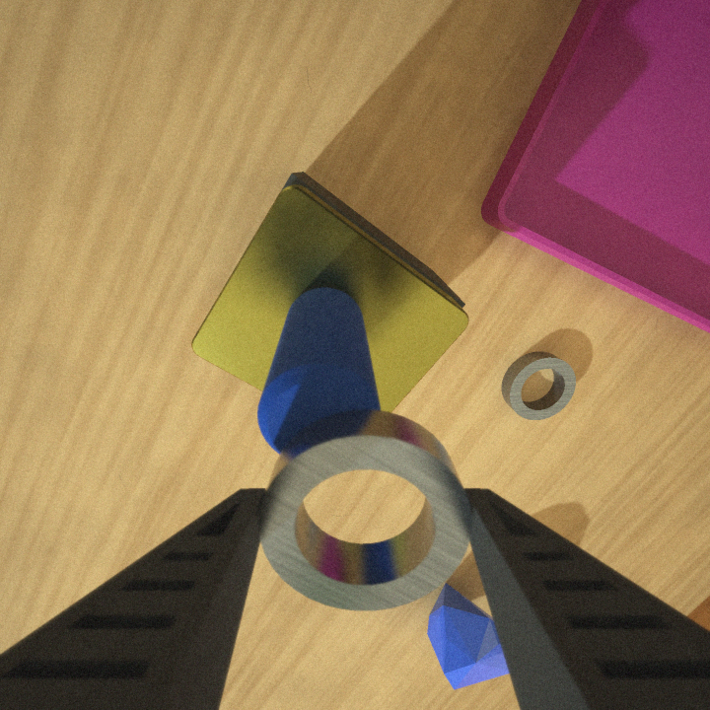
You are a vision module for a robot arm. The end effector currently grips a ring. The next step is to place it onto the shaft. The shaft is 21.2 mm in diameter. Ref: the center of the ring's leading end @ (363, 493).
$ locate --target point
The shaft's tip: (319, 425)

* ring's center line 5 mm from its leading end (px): (364, 513)
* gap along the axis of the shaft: 2.6 mm
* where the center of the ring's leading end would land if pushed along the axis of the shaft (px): (362, 482)
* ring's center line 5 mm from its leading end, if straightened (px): (366, 516)
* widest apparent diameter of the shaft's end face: 103 px
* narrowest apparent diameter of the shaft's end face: 84 px

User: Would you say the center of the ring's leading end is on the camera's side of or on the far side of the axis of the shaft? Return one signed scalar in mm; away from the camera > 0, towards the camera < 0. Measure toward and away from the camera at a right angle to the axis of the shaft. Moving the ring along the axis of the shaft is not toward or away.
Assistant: 13.1

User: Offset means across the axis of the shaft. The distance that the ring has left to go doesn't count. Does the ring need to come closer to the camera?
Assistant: Yes.

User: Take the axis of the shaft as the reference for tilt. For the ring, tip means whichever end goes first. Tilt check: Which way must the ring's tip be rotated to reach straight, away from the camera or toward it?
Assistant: The tip must be rotated 8° toward the camera.

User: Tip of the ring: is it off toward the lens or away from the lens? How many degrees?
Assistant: Away from the lens, 8°
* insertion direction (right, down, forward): [-0.05, -0.43, 0.90]
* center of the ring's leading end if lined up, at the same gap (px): (318, 435)
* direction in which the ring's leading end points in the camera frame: [0.00, -0.30, 0.95]
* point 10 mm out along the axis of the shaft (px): (317, 466)
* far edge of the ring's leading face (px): (364, 567)

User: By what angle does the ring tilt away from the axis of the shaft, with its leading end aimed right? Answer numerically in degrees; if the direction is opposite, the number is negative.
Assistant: 3

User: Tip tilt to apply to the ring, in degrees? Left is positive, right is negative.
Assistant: +3°
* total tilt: 9°
